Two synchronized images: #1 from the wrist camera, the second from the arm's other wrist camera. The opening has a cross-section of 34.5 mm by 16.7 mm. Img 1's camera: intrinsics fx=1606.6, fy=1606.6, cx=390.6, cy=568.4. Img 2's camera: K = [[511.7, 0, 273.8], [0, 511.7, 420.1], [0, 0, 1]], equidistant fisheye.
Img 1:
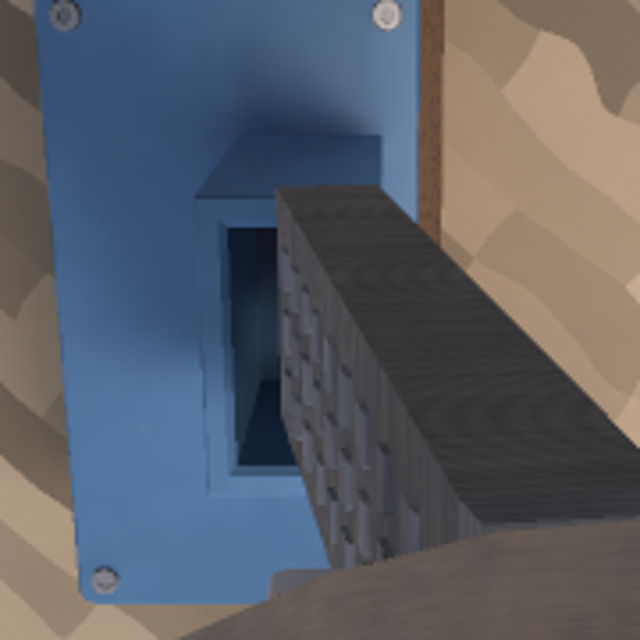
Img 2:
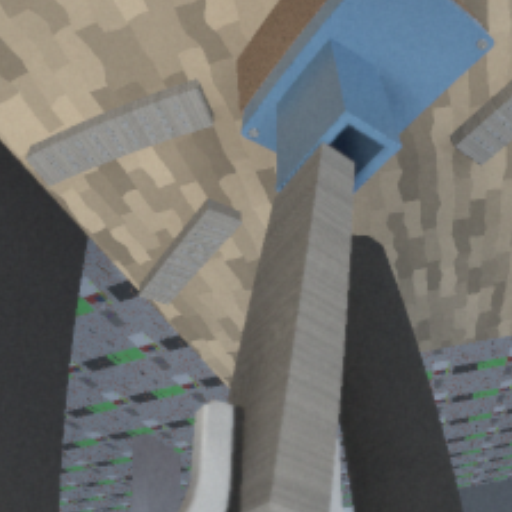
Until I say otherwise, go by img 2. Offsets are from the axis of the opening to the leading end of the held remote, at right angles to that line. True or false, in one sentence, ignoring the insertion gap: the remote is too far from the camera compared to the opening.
True, it is too far from the camera.
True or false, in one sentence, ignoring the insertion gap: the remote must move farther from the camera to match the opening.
False, it must not move farther from the camera.
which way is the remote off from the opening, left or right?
left
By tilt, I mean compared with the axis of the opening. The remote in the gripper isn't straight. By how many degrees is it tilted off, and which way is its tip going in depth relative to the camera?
6°, tip away from the camera
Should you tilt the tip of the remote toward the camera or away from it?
toward
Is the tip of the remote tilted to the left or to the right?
The tip is tilted to the right.
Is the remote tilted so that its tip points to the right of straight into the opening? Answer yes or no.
yes
